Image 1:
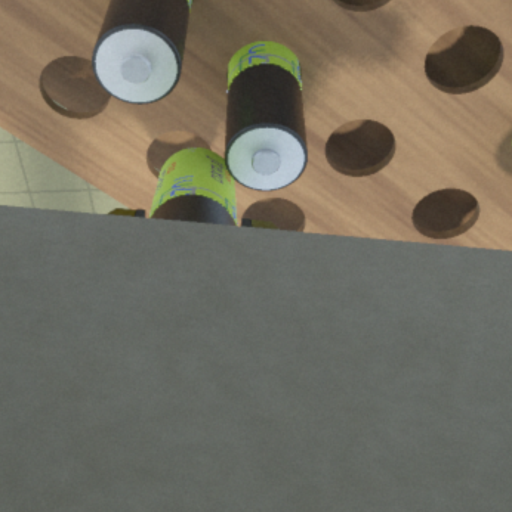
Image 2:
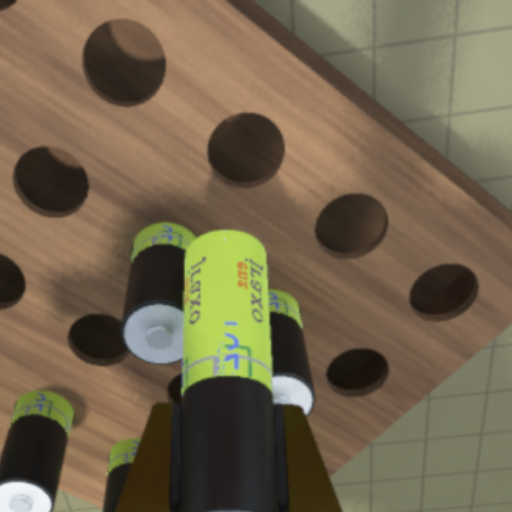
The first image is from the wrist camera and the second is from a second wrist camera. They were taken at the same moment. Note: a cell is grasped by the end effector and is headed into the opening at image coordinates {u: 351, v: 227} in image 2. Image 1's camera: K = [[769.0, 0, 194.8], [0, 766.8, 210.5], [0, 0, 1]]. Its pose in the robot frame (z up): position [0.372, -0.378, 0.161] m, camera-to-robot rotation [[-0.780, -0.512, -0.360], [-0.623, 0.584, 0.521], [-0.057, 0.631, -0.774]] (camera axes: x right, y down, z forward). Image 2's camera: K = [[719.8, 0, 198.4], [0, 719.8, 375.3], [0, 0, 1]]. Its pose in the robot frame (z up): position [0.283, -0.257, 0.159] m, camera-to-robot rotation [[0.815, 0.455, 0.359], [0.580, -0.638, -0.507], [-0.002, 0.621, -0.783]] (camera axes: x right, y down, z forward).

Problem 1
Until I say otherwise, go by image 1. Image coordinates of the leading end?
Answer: (196, 183)
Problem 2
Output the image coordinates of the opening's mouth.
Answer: (75, 88)
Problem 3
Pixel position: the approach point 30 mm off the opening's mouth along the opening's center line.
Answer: (44, 174)
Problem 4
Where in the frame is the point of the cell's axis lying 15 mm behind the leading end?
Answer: (194, 209)
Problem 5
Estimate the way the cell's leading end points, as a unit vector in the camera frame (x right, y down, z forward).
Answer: [0.03, -0.32, 0.95]
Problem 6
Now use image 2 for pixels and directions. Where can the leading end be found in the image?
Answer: (225, 256)
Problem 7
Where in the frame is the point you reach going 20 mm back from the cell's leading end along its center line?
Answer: (226, 350)
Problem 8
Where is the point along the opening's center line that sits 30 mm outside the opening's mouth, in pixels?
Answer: (379, 306)
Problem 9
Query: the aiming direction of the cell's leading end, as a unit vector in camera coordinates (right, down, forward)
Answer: [0.01, -0.86, 0.52]
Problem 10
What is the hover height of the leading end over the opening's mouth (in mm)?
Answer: 22.0
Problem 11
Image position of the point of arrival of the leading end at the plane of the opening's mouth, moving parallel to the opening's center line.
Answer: (222, 202)
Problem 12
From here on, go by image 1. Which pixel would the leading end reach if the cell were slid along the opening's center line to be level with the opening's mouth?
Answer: (202, 120)
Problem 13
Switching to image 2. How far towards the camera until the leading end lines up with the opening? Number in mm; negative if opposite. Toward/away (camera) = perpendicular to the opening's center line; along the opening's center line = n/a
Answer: -12.2
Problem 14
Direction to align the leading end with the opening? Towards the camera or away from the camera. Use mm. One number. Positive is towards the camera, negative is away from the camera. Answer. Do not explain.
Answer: -12.2
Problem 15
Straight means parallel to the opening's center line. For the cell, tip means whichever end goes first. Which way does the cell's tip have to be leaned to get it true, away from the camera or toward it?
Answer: Away
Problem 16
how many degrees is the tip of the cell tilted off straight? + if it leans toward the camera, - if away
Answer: +20°
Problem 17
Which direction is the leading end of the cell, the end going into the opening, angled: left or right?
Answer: right
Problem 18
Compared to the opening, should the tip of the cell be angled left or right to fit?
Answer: Left.
